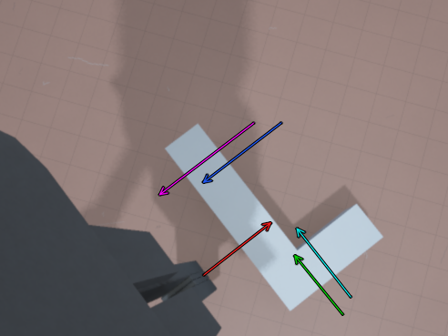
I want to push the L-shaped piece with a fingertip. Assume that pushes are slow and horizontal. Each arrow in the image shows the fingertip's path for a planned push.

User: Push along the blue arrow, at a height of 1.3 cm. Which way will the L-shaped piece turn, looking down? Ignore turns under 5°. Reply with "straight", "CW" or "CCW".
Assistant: CCW

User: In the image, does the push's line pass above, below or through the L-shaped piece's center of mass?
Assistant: Above it

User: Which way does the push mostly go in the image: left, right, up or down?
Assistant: left
